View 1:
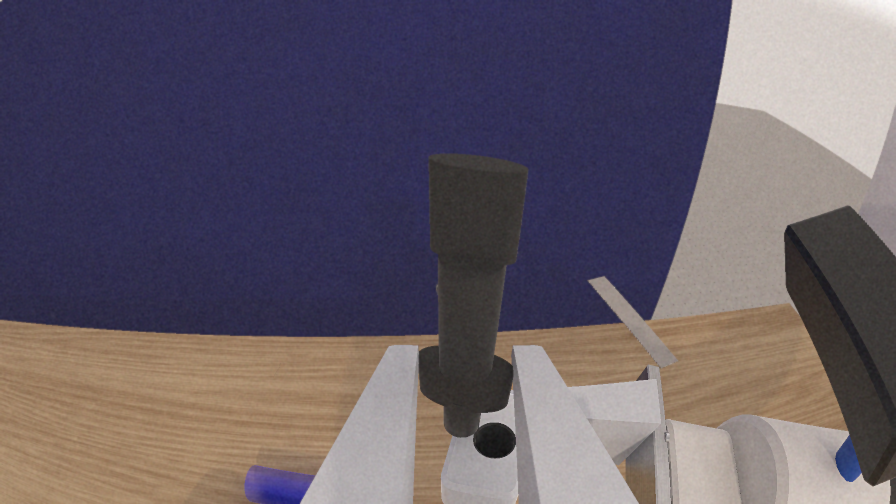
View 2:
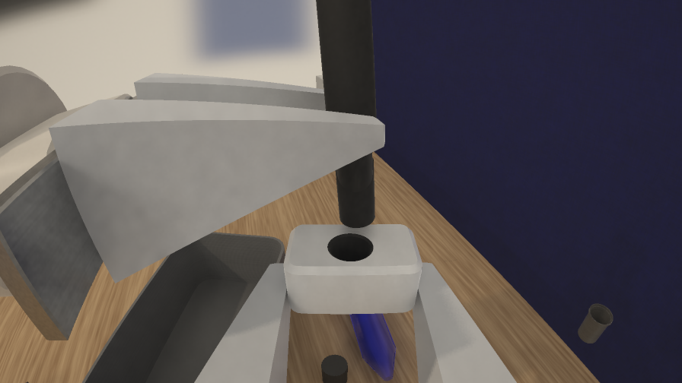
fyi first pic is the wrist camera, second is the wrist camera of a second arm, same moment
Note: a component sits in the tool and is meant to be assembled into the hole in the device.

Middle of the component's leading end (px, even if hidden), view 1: (461, 422)
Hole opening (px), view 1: (494, 440)
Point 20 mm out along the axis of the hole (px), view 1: (501, 401)
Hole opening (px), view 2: (350, 246)
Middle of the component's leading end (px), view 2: (357, 218)
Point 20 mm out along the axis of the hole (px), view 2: (351, 181)
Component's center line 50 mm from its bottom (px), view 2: (346, 42)
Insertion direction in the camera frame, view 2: [0.00, 0.88, 0.47]
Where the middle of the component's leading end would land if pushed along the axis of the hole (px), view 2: (357, 225)
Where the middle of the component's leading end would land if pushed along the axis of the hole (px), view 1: (461, 427)
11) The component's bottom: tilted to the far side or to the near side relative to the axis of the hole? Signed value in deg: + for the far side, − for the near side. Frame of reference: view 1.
+4.3
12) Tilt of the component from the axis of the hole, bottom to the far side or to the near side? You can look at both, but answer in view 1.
Far side
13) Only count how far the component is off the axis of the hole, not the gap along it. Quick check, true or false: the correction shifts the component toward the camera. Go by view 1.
True
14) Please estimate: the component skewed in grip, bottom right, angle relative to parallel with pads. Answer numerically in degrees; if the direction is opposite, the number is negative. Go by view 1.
-0.6
